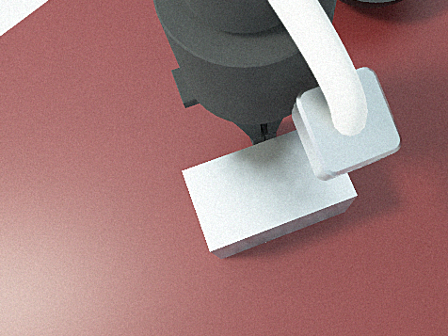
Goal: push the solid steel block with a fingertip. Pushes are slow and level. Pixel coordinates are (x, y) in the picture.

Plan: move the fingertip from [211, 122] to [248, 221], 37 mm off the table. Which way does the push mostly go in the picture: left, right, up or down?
down

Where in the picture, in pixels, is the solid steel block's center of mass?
[269, 193]

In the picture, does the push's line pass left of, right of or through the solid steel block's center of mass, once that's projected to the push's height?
Left of it

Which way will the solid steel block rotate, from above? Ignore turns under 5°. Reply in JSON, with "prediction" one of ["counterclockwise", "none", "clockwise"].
{"prediction": "counterclockwise"}
